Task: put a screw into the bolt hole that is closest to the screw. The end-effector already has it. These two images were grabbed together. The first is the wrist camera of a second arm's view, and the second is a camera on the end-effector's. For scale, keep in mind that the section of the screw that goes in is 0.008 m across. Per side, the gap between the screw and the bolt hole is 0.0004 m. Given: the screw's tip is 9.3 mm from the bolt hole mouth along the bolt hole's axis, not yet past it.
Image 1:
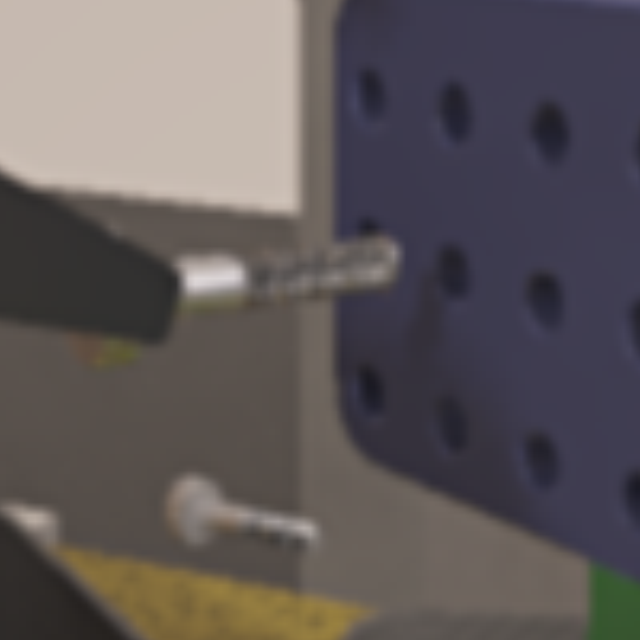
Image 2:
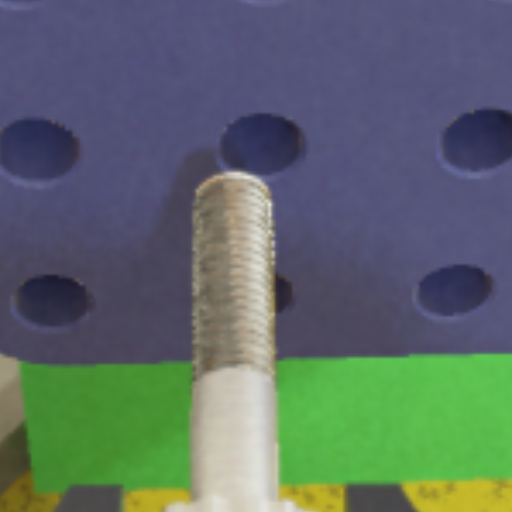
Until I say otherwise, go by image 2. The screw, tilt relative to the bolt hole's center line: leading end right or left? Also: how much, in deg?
right, 3 degrees
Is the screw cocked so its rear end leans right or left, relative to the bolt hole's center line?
left
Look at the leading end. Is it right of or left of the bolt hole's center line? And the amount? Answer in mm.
left, 3.3 mm
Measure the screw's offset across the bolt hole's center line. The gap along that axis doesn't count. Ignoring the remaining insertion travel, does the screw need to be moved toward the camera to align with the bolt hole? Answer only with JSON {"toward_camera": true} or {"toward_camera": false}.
{"toward_camera": false}
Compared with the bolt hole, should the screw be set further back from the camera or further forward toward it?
Further back
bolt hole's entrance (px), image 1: (451, 274)
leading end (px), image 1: (386, 263)
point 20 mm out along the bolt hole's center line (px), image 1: (337, 287)
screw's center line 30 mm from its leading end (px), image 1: (203, 286)
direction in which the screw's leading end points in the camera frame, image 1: [0.85, -0.18, 0.50]
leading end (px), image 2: (232, 197)
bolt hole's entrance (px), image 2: (261, 148)
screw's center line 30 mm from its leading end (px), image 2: (234, 435)
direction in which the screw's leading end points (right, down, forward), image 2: [0.00, -0.78, 0.62]
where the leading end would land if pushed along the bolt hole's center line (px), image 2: (228, 136)
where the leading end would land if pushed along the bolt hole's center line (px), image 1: (438, 258)
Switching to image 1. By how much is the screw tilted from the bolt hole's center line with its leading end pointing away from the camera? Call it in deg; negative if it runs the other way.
-3
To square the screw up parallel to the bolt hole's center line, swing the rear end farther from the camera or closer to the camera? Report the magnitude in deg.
closer, 3 degrees
